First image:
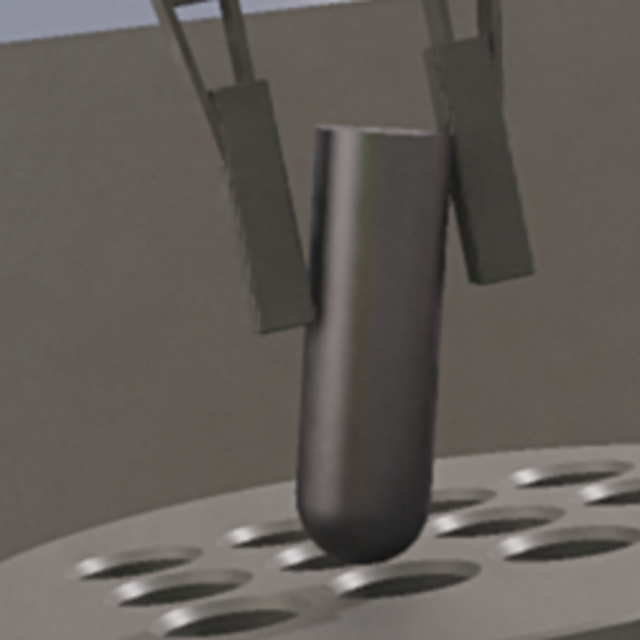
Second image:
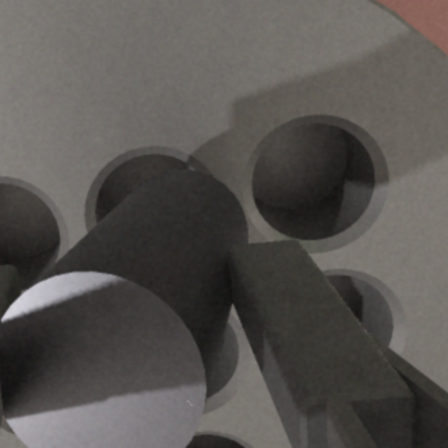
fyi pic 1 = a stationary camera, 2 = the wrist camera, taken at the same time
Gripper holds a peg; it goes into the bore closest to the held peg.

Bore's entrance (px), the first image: (401, 578)
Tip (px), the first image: (359, 563)
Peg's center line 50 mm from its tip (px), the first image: (376, 267)
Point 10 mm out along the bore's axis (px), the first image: (393, 519)
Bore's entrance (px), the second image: (154, 214)
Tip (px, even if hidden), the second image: (190, 219)
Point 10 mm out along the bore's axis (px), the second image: (155, 230)
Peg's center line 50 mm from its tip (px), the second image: (138, 306)
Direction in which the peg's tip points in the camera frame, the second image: [0.26, -0.19, 0.95]
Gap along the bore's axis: 4 mm
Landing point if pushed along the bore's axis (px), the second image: (189, 214)
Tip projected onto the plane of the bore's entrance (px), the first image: (362, 585)

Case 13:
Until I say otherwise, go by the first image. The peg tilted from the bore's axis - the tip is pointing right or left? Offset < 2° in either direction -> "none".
Left

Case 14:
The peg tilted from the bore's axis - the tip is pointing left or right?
Left

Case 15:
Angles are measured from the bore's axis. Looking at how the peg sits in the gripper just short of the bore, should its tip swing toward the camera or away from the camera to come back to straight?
Its tip should swing 2.1° toward the camera.

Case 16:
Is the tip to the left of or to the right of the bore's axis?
Left

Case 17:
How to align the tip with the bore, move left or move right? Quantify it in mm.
Right, 7 mm

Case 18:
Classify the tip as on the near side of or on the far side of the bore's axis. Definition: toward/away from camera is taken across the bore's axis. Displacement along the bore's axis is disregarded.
Near side

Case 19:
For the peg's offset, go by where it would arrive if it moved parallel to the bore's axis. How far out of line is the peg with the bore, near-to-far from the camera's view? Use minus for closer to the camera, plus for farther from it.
-1 mm
